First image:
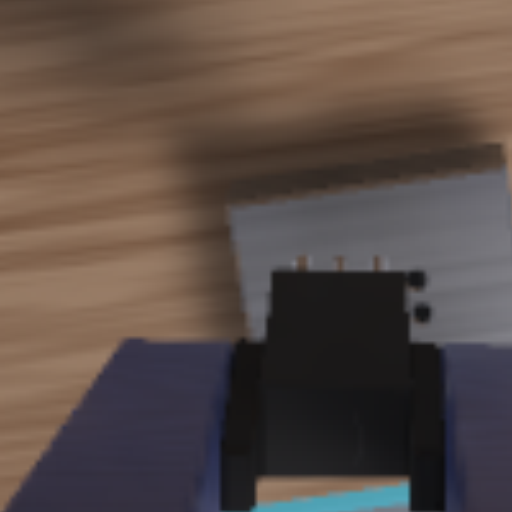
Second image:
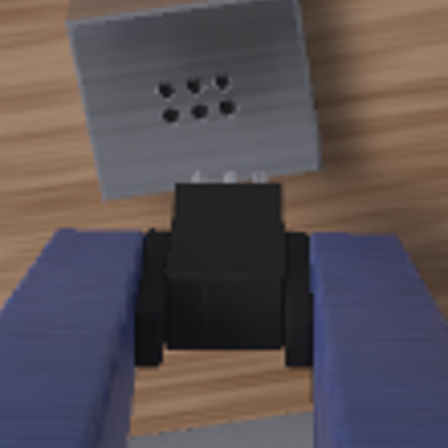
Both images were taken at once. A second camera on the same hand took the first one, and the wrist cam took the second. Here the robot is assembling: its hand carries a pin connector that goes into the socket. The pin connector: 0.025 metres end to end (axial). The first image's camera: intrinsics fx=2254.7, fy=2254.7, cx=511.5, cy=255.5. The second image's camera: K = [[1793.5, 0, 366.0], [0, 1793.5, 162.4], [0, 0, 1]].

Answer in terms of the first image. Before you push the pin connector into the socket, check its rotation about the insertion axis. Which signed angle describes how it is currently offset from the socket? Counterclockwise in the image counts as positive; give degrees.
-10°
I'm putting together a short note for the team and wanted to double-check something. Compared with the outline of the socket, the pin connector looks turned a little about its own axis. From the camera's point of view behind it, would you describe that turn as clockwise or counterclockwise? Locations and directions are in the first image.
Clockwise
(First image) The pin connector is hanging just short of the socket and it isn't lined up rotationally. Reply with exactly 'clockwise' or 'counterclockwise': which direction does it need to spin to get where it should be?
counterclockwise
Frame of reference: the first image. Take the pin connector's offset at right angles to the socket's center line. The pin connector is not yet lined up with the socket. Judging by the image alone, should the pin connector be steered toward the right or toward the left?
Toward the right
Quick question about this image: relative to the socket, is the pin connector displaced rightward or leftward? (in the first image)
It's displaced leftward.
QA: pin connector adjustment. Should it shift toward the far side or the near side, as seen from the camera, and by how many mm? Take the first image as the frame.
Far side, 4.3 mm
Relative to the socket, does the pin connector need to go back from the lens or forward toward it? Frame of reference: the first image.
Back from the lens, 4.3 mm.
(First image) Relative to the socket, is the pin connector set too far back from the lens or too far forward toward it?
Too far forward toward the lens, 4.3 mm.
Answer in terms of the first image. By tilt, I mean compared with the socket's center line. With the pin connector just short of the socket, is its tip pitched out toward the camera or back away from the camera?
Out toward the camera
